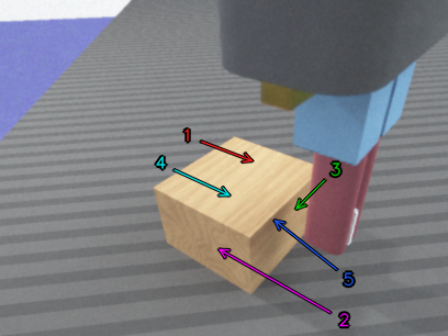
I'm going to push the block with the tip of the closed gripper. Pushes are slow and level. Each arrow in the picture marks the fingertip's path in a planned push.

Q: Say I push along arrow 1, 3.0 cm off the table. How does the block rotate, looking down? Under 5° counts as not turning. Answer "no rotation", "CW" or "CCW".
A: CW
